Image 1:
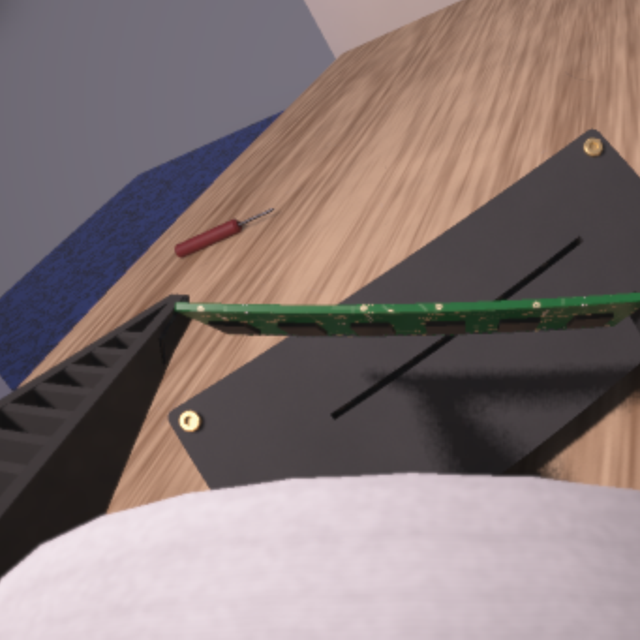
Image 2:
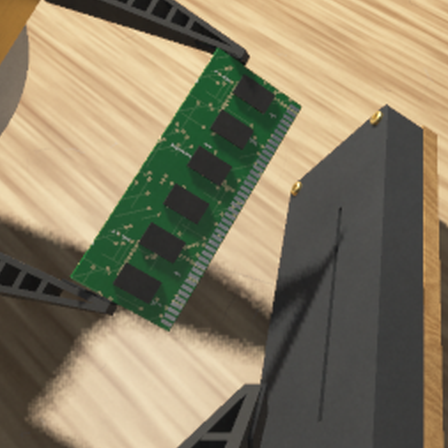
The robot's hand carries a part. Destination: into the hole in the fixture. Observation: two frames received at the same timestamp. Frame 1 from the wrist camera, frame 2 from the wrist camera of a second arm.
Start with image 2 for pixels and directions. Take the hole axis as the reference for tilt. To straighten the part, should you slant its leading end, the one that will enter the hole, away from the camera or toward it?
away

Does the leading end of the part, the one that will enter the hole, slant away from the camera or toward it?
toward

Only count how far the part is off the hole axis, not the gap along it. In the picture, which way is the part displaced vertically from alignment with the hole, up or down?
Up

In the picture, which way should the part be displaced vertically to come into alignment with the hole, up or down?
Down

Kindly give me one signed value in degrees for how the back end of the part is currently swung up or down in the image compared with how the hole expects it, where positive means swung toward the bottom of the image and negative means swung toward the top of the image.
-3°

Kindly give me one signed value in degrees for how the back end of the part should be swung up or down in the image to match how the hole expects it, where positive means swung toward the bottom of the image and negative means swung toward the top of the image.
+3°

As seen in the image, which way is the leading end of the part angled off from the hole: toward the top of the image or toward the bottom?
bottom

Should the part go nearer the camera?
Yes
